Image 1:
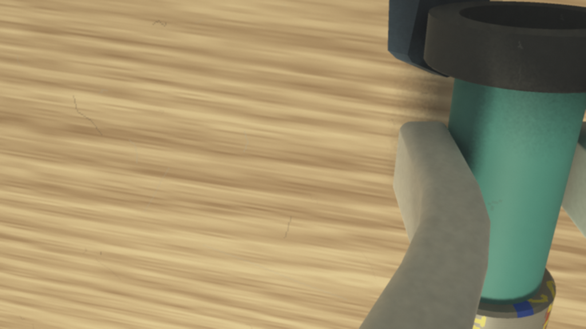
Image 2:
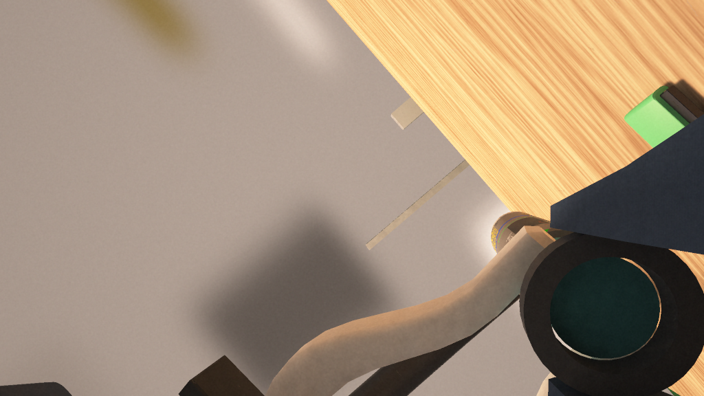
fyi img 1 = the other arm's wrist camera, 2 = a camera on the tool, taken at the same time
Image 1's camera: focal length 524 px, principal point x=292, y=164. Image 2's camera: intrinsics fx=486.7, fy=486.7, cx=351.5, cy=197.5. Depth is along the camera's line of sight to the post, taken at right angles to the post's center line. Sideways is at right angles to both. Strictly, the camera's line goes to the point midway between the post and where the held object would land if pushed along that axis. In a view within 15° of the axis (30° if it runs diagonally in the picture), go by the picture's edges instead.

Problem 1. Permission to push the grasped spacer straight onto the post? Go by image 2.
Yes. It's lined up and straight, so push it straight on.
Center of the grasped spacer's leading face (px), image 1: x=521, y=64
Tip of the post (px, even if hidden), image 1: x=523, y=65
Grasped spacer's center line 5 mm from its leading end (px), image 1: x=528, y=27
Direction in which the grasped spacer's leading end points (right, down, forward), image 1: [0.00, 0.90, 0.43]
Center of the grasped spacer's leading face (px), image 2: x=600, y=306
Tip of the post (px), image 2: x=602, y=306
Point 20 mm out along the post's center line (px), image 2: x=645, y=342
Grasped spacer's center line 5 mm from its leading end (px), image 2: x=609, y=313
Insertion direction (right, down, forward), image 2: [0.22, -0.01, 0.97]
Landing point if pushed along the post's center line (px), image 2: x=600, y=305
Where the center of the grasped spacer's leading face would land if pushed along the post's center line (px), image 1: x=521, y=65
